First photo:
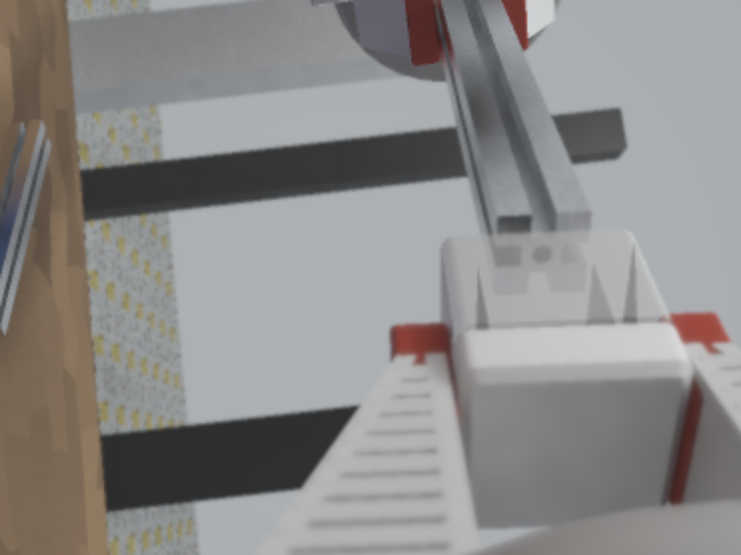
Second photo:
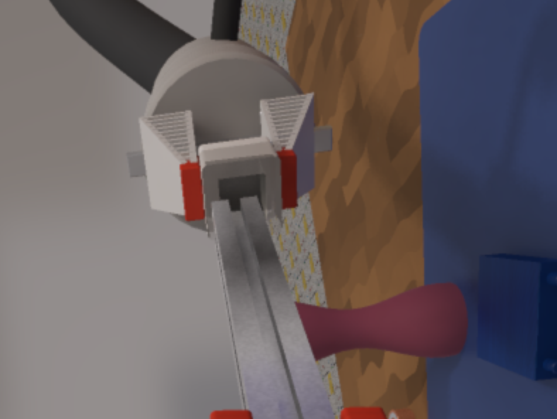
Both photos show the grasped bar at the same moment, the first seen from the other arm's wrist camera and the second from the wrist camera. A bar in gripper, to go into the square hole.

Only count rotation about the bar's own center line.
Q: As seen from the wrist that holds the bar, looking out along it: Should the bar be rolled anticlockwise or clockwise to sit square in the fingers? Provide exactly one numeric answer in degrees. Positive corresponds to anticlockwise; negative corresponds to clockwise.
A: -5
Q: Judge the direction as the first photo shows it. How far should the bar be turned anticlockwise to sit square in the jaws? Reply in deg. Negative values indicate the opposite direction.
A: 5
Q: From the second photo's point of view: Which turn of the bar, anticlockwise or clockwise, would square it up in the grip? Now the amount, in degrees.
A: clockwise, 5 deg
